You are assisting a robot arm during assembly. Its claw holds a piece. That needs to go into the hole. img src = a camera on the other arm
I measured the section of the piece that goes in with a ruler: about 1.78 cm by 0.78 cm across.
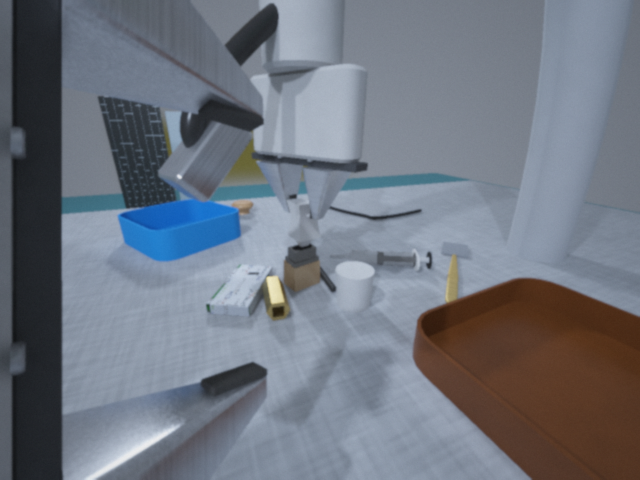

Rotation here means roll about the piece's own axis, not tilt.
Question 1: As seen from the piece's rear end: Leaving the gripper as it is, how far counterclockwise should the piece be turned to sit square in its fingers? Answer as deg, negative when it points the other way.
15.5
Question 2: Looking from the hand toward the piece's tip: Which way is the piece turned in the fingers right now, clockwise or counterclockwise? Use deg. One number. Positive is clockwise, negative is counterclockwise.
15.5
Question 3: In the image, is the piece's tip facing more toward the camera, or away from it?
away
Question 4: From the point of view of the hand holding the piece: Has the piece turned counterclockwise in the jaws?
no
